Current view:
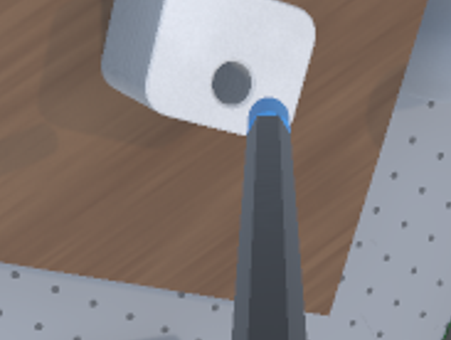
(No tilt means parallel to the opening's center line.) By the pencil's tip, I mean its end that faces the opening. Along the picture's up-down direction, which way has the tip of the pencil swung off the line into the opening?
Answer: Upward
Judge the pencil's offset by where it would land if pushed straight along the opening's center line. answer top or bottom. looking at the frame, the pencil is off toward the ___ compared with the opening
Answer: bottom
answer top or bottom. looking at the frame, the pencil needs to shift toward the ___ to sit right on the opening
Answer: top
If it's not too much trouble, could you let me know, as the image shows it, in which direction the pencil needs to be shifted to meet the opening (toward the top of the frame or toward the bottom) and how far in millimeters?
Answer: Toward the top of the frame, 4.2 mm
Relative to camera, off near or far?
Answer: Near
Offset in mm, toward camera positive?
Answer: 4.4 mm
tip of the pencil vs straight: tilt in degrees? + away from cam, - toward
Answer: +19°
